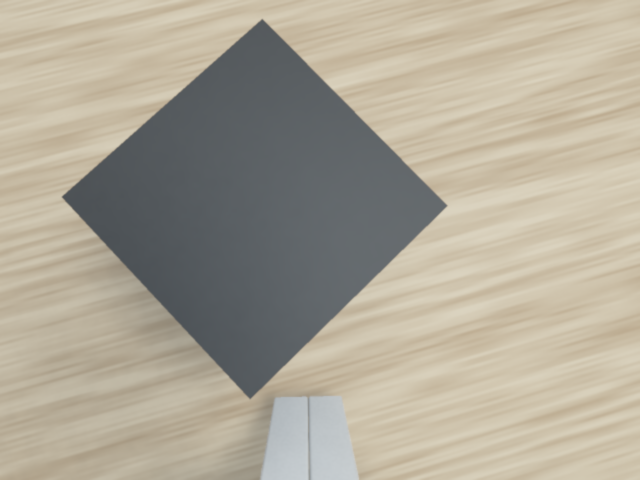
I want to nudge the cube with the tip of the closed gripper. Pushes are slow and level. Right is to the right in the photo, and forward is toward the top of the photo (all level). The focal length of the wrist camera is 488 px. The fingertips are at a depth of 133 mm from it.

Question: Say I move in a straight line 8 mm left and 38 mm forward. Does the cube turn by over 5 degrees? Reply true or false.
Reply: true

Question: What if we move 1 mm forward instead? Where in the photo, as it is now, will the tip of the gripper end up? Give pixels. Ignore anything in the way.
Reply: [308, 417]
